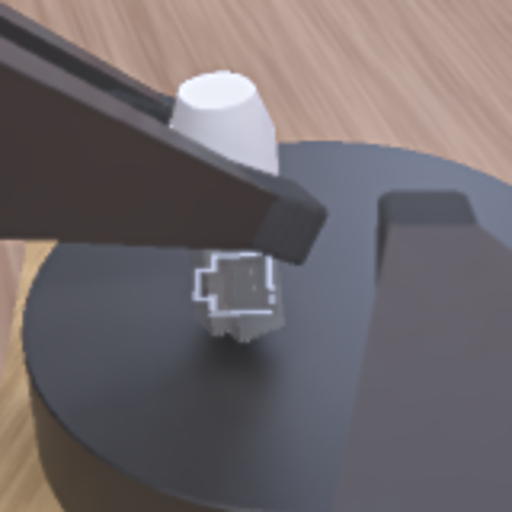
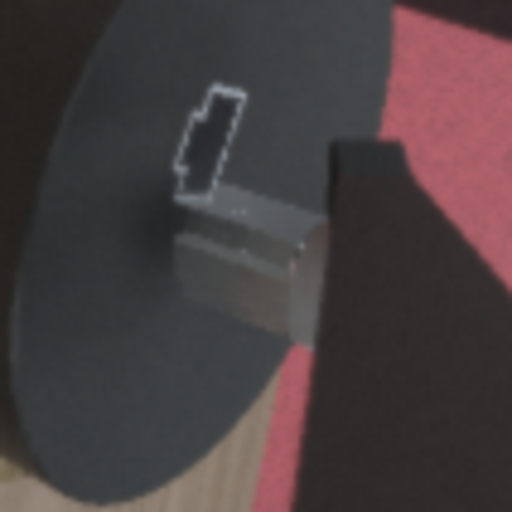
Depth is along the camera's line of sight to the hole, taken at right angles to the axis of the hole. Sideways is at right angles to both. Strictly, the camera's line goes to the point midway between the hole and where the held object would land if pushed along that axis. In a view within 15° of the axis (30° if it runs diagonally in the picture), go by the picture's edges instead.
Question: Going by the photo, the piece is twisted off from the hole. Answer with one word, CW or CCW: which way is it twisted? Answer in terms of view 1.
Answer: CCW

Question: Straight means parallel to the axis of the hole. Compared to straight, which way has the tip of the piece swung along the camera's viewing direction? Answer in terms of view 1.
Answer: Toward the camera

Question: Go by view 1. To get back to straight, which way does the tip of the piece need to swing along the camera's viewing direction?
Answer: Away from the camera

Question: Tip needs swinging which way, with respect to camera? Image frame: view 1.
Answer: Away from the camera.

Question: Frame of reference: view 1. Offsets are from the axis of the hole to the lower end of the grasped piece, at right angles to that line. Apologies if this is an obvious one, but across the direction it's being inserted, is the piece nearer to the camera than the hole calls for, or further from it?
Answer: nearer

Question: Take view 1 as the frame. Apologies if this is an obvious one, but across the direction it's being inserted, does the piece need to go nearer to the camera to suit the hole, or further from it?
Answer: further

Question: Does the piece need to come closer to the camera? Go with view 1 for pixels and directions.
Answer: No.

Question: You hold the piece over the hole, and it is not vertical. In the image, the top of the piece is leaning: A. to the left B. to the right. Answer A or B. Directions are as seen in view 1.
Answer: A
